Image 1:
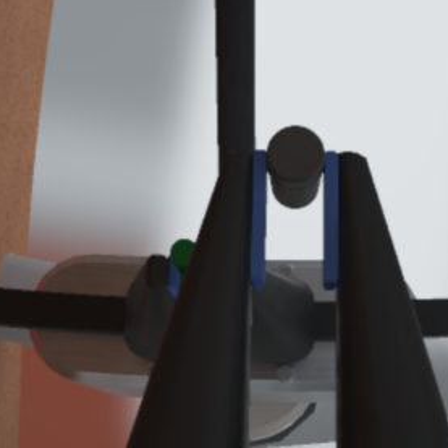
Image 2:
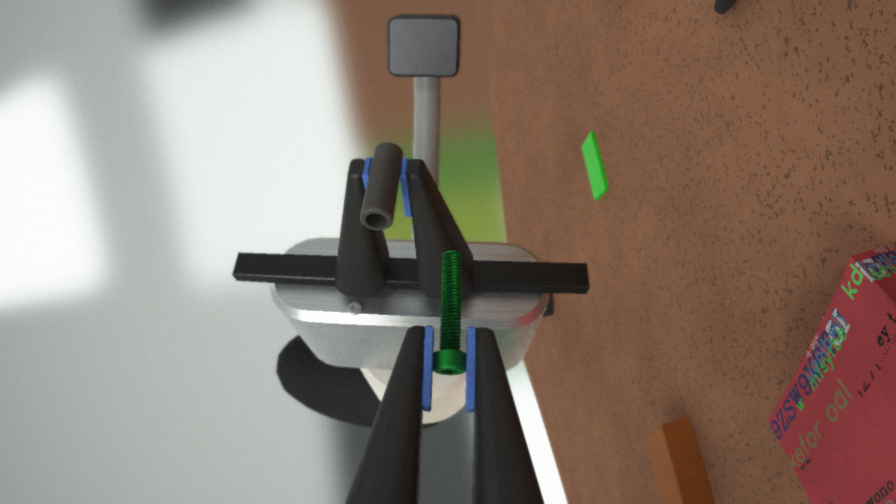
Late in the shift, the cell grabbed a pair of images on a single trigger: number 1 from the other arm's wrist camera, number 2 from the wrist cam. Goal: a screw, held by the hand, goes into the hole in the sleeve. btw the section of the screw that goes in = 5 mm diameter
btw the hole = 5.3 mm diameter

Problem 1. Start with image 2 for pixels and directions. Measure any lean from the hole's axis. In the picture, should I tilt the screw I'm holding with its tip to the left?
No
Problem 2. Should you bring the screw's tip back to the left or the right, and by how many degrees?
The right, 2°
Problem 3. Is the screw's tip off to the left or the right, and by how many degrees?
The left, 2°
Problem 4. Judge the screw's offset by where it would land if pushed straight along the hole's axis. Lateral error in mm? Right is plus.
19 mm
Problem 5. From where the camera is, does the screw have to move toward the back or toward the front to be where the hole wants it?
front
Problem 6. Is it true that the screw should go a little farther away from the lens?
No
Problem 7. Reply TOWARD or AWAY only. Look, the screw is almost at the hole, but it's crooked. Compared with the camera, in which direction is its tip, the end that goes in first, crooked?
TOWARD
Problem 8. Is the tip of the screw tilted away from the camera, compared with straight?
No
